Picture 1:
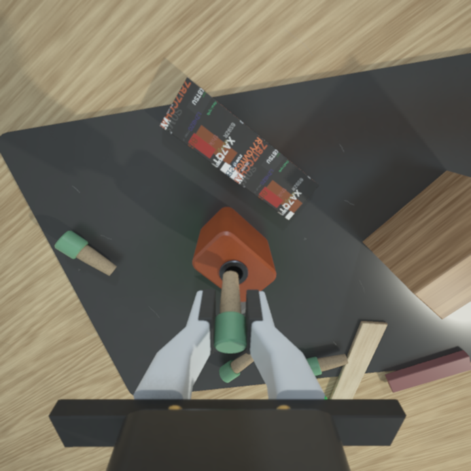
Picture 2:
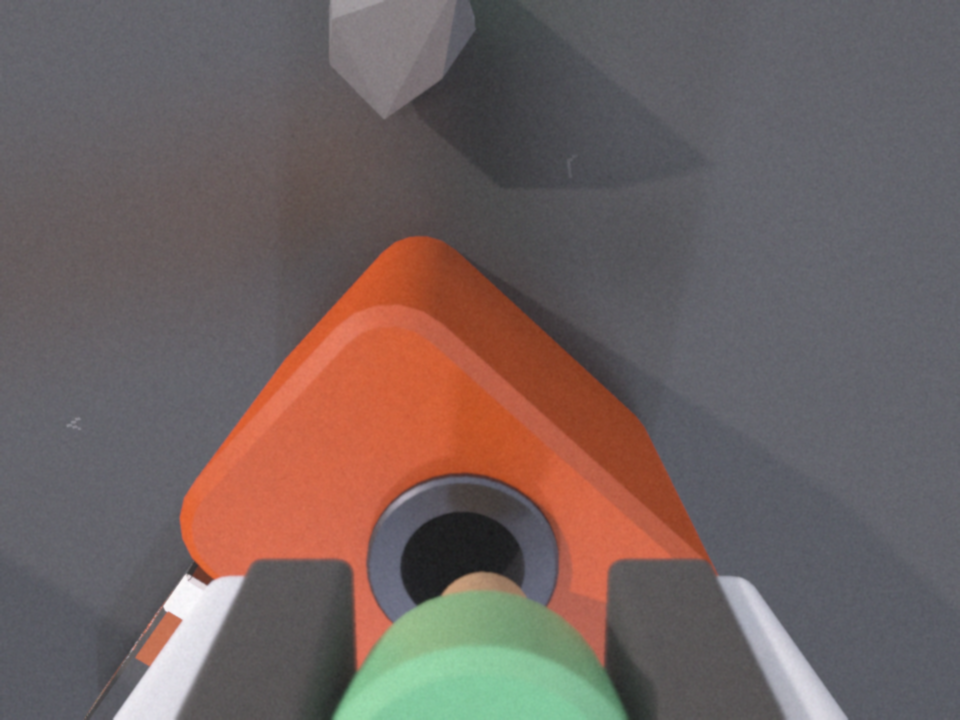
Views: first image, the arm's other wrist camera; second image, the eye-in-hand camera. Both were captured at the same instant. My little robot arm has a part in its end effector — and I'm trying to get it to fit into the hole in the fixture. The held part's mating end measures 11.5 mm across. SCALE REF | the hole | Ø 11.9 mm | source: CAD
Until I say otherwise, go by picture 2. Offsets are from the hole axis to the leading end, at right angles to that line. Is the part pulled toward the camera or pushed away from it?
pushed
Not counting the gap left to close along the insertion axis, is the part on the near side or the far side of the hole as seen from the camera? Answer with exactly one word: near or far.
far
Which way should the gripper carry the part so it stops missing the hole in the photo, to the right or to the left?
It should carry it to the left.
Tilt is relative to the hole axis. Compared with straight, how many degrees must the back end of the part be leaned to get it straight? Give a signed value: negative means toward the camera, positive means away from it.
+19°
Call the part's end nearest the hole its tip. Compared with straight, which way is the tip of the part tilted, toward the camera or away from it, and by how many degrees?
Away from the camera, 19°
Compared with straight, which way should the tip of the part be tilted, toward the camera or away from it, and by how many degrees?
Toward the camera, 19°
